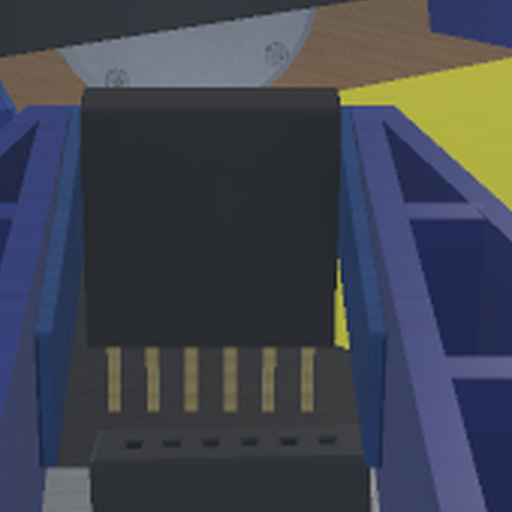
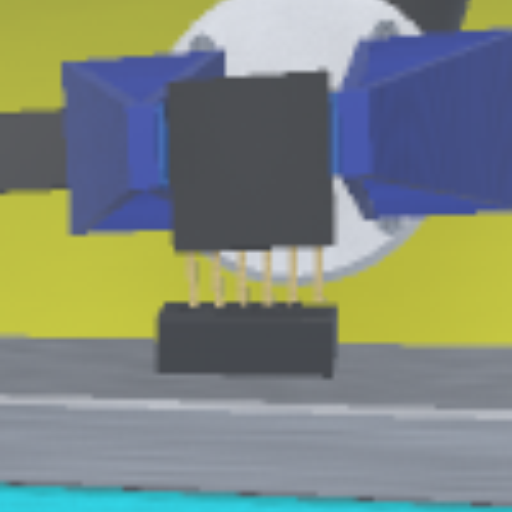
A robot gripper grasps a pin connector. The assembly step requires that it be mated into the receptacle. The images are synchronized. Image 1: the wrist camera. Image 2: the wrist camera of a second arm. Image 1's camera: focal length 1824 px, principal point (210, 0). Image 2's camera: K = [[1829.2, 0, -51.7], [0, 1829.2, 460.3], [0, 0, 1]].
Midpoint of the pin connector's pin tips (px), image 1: (210, 408)
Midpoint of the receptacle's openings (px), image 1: (230, 442)
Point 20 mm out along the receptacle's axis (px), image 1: (220, 227)
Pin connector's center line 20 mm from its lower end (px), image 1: (210, 215)
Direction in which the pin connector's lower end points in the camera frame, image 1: [0.00, 0.93, 0.38]
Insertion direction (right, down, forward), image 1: [0.04, 0.98, 0.17]
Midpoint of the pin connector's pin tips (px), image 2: (256, 304)
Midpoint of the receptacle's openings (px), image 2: (246, 309)
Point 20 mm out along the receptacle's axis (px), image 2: (244, 171)
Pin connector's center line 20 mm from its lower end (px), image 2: (250, 159)
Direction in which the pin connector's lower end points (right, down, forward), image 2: [0.06, 0.98, 0.17]
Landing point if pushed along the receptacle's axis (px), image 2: (256, 317)
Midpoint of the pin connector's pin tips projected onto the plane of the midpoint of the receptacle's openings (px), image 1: (211, 427)
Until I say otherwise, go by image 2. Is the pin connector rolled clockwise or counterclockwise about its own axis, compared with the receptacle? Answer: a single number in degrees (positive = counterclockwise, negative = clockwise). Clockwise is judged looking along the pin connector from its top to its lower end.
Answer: 3
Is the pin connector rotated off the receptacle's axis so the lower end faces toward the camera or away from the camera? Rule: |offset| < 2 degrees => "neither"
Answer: Toward
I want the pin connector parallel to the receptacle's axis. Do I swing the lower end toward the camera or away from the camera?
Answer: Away
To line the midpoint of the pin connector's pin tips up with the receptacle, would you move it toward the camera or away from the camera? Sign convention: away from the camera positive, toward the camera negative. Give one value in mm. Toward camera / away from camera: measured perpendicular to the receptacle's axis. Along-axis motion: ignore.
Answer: 4
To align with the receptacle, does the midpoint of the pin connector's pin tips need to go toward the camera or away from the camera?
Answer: Away
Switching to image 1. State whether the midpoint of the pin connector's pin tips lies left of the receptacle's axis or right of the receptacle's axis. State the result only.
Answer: Left
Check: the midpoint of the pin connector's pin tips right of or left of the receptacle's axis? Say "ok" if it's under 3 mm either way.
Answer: ok
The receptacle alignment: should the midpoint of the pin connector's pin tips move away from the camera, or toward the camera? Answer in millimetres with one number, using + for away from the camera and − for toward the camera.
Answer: -3
